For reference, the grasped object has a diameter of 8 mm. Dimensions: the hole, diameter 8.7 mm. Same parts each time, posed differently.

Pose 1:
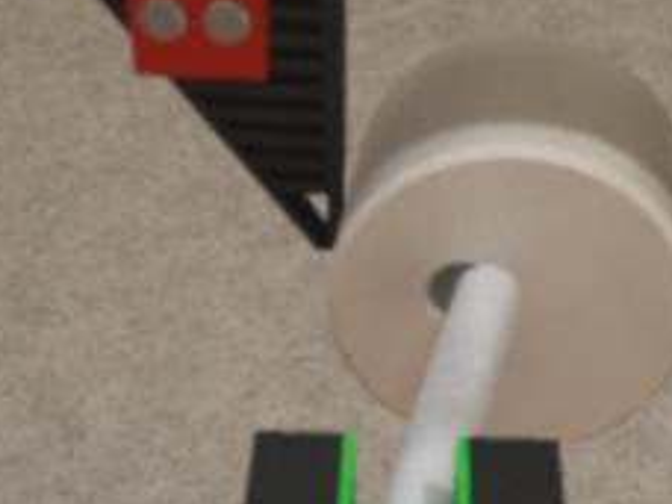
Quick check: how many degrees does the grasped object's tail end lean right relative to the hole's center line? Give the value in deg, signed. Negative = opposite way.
-6

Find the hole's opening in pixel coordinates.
(462, 296)

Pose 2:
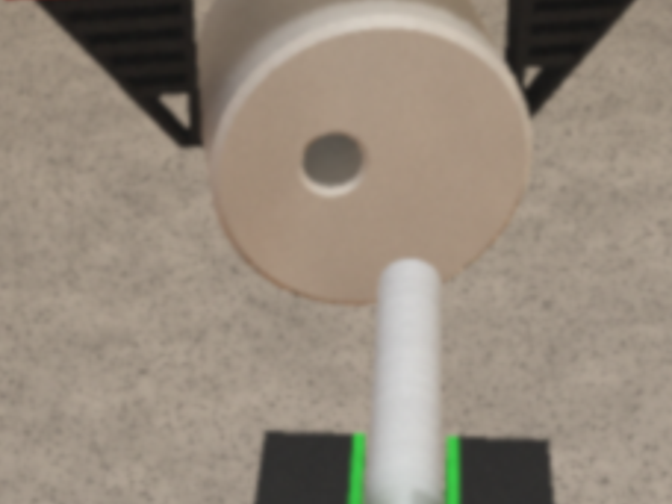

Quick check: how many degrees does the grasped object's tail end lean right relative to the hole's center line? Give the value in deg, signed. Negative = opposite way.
-11

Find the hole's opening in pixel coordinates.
(333, 164)

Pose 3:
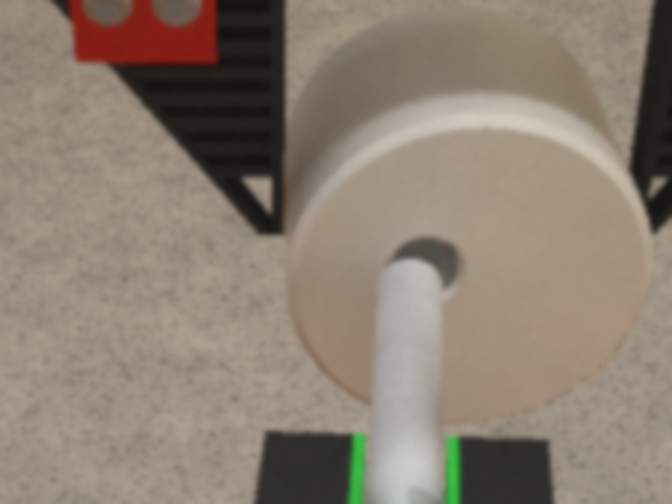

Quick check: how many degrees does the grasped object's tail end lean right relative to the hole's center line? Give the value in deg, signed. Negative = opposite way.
-5

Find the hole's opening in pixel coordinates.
(425, 271)

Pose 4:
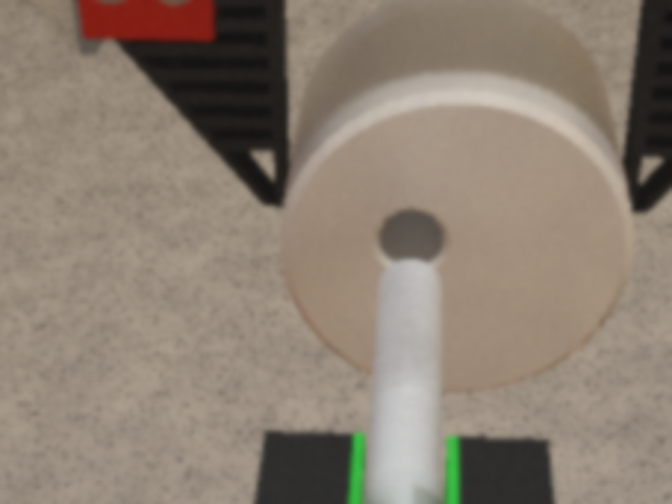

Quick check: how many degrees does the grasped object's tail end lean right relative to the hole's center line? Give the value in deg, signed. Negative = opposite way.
0

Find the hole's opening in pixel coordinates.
(411, 242)

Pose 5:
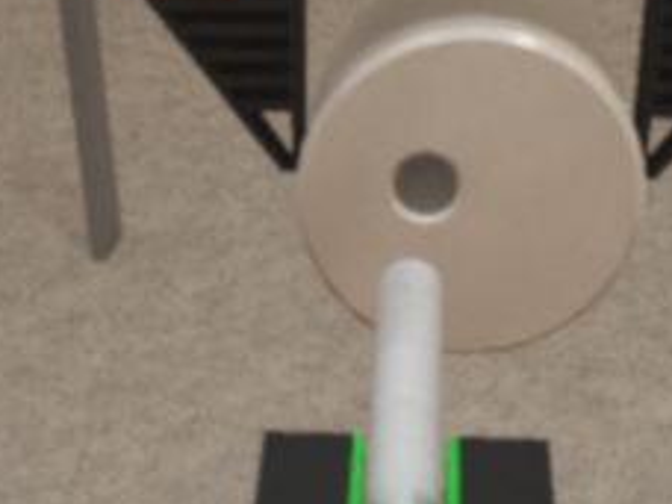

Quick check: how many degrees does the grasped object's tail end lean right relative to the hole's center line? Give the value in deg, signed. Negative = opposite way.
0

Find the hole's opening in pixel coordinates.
(425, 187)

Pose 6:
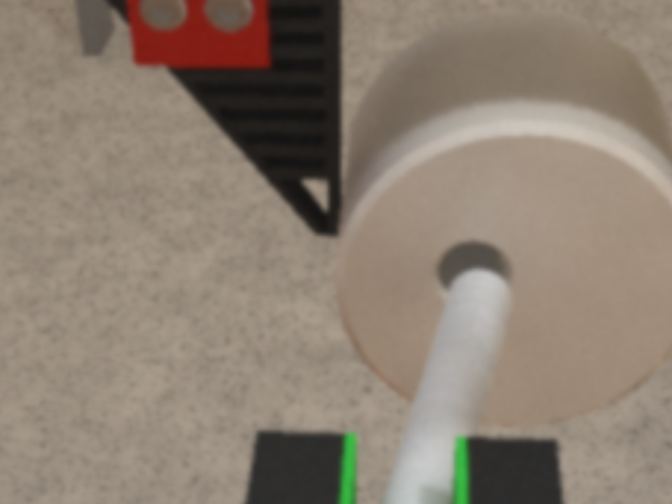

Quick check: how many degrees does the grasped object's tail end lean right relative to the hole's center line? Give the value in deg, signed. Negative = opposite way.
-10

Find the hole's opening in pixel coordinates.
(471, 275)
